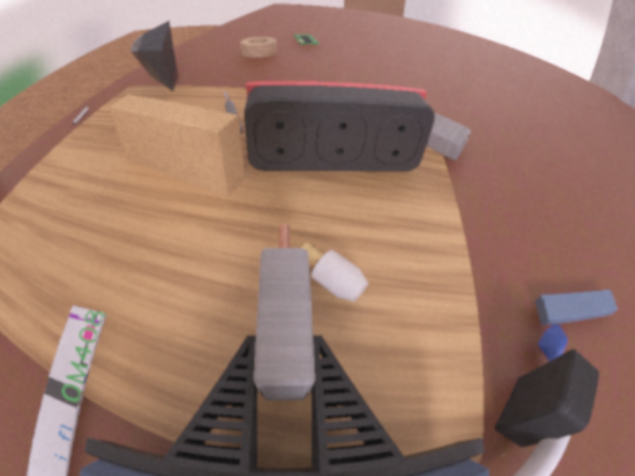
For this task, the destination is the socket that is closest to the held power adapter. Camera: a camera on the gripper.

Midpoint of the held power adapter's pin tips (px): (284, 240)
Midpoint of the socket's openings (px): (280, 138)
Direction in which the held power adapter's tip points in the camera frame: [0.00, -0.69, 0.73]
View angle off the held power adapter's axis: 52°
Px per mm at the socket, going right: 1.6
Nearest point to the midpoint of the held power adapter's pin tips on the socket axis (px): (278, 239)
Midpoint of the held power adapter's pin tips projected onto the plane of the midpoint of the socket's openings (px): (284, 140)

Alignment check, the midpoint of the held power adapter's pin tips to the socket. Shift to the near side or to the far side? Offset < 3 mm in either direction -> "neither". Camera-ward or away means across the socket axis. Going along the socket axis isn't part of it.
neither

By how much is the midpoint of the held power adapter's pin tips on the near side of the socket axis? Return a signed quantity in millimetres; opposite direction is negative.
-0.9

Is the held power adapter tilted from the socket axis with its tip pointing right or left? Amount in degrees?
0°
